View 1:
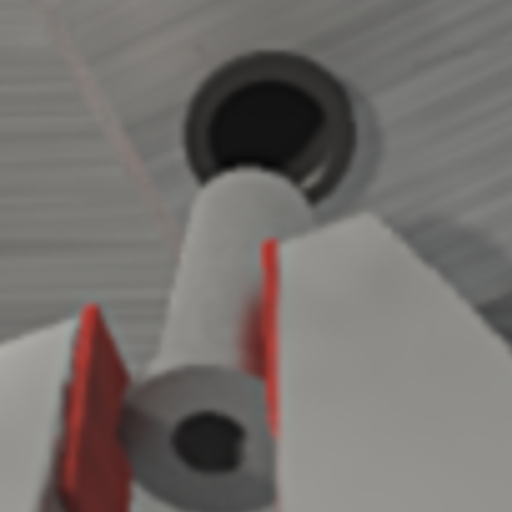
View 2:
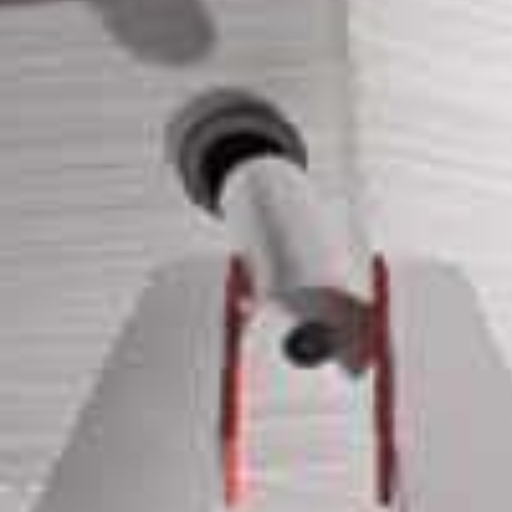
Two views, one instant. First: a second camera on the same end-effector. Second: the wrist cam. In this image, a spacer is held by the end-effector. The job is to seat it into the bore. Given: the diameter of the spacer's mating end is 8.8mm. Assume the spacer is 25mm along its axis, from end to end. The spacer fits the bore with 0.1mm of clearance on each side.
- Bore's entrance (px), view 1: (270, 139)
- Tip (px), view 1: (252, 222)
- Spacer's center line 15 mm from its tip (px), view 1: (229, 346)
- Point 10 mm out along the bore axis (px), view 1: (275, 197)
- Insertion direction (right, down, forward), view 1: [-0.01, -0.42, 0.91]
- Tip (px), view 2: (266, 197)
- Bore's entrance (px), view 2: (243, 169)
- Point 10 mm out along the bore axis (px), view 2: (240, 226)
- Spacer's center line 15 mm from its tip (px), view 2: (291, 280)
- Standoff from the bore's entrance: 8.2 mm
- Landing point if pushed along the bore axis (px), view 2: (268, 151)
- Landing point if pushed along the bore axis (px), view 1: (249, 174)
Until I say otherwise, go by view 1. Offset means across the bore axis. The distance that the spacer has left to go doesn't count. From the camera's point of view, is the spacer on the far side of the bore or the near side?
The far side
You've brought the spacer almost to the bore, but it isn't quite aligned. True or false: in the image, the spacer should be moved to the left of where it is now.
False
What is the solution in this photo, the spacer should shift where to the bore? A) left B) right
B
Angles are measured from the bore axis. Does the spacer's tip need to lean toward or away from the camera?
It needs to lean away from the camera.
